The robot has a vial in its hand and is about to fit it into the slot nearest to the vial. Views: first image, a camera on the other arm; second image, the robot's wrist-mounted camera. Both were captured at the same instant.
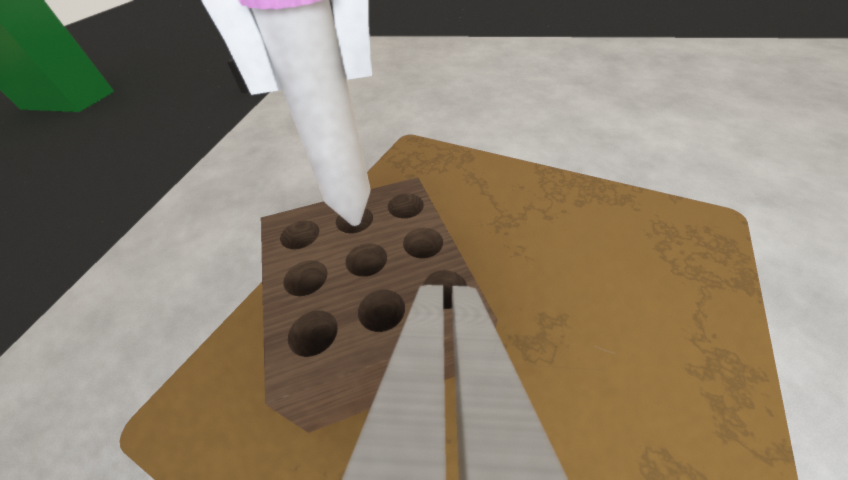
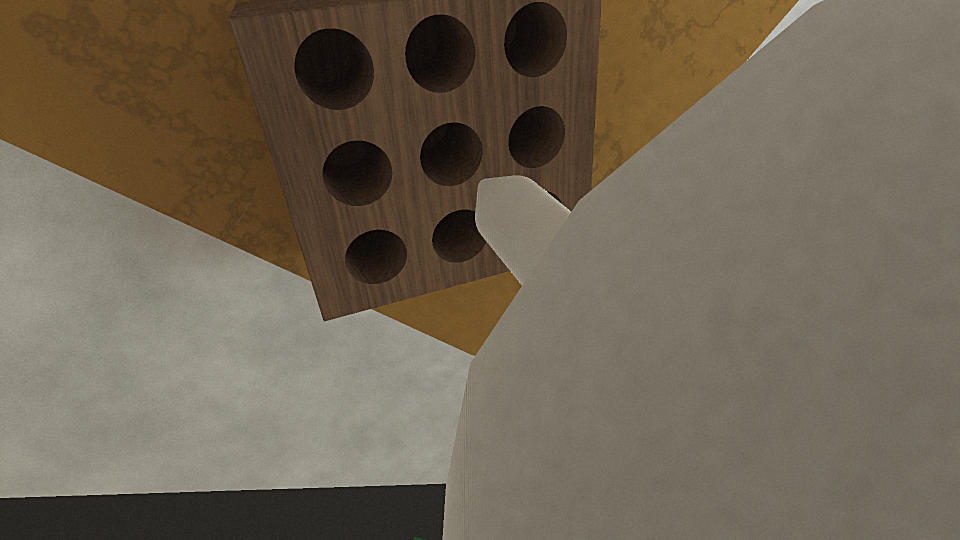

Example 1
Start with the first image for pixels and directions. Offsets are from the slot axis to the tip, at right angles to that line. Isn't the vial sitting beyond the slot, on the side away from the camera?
No
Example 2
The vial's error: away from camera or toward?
Toward the camera.
